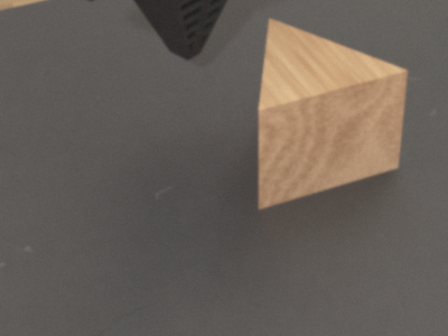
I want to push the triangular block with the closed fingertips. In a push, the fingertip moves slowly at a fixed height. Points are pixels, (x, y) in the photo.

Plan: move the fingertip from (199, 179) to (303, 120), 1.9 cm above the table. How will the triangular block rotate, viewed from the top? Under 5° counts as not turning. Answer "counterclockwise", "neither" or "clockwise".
counterclockwise
